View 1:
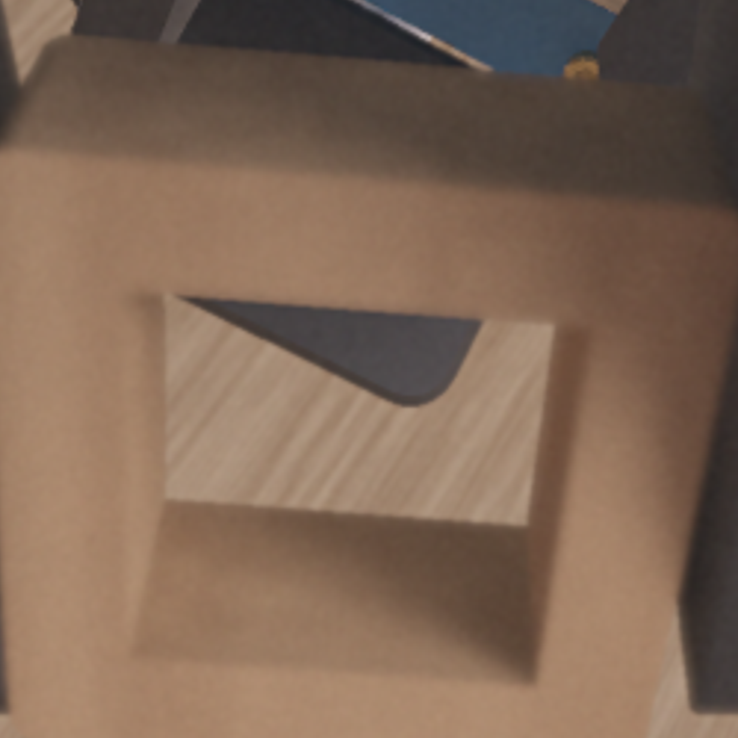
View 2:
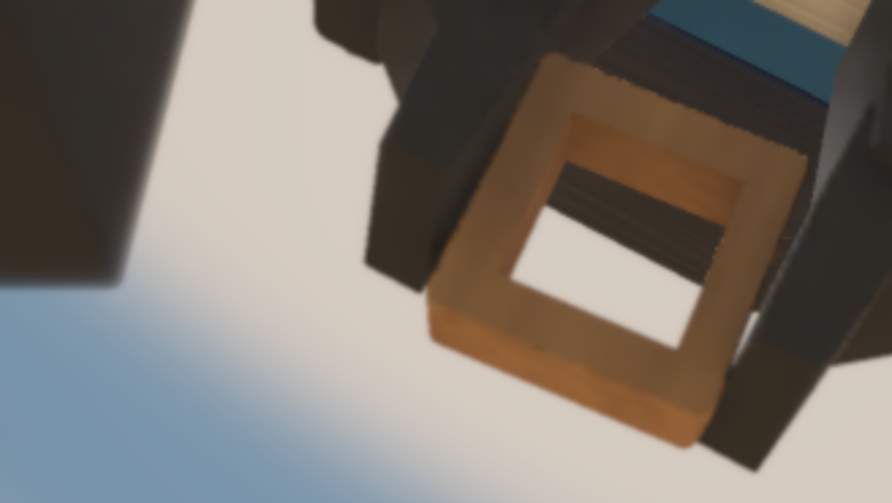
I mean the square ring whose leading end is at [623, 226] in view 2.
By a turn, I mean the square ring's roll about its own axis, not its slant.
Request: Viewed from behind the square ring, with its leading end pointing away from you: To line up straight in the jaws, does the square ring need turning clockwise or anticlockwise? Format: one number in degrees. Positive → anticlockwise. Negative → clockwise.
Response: 5
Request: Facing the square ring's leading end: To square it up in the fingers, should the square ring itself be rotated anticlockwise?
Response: no
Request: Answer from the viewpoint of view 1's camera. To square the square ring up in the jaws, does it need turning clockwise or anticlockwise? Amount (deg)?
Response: anticlockwise, 5°
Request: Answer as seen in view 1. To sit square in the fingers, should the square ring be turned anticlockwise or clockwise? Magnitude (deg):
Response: anticlockwise, 5°
